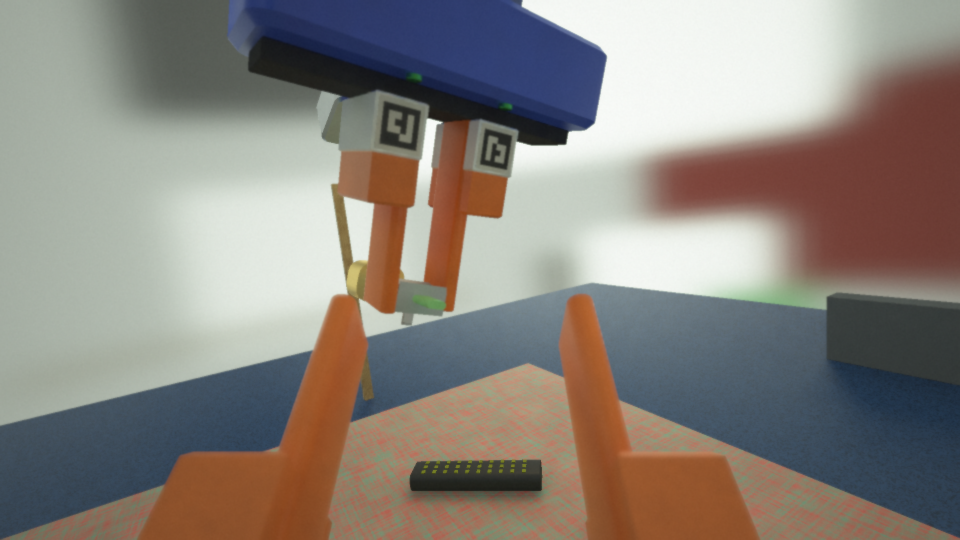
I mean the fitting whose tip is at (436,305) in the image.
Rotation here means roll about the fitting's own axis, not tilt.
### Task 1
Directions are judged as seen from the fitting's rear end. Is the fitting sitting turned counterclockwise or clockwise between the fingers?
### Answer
counterclockwise
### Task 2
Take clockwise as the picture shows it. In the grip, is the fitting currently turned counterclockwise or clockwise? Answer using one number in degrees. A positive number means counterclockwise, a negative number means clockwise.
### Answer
-7
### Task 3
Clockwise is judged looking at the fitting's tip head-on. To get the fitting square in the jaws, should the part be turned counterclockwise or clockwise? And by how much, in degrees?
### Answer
counterclockwise, 7°
